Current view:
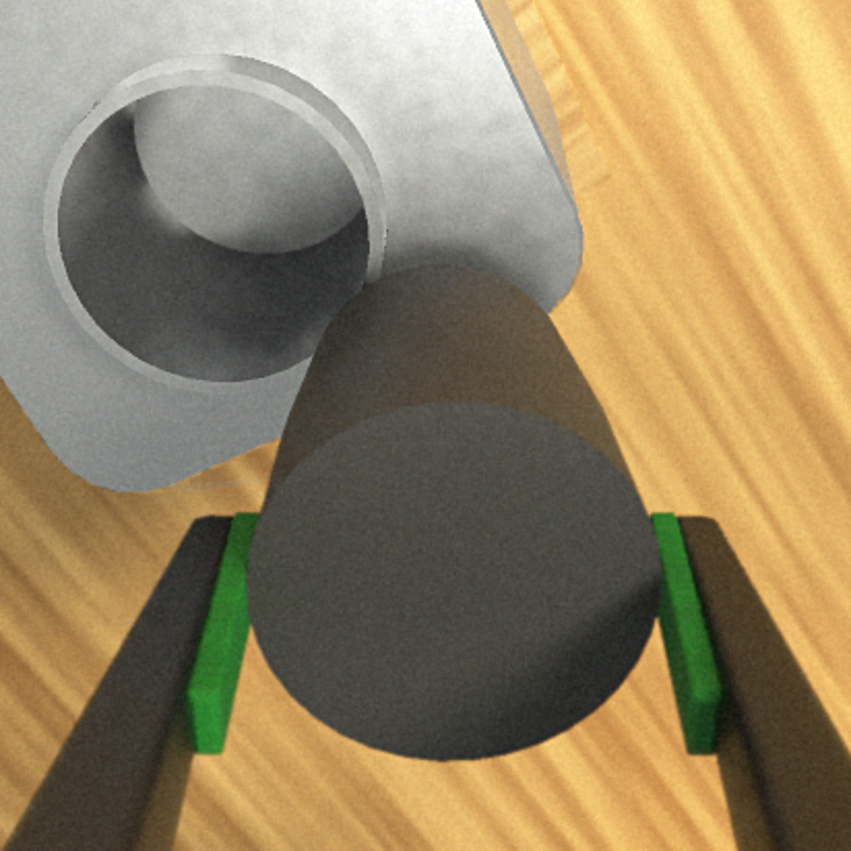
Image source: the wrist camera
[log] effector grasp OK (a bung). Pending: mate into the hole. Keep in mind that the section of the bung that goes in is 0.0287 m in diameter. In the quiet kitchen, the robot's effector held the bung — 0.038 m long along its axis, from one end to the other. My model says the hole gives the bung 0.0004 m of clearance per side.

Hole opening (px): (213, 240)
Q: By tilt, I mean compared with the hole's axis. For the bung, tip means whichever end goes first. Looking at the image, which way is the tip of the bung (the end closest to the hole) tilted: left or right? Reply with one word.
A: left
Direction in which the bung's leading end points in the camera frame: [-0.03, -0.42, 0.91]
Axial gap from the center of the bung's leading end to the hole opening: 5 mm
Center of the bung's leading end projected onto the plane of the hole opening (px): (441, 368)
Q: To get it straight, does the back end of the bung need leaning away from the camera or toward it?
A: Away from the camera
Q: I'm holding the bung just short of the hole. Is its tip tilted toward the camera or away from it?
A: Away from the camera.
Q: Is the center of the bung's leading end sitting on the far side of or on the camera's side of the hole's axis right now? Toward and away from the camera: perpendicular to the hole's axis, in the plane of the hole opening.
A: Far side
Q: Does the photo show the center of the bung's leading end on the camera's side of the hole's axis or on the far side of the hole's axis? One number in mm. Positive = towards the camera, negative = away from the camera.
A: -8
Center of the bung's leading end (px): (441, 388)
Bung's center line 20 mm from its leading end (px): (447, 482)
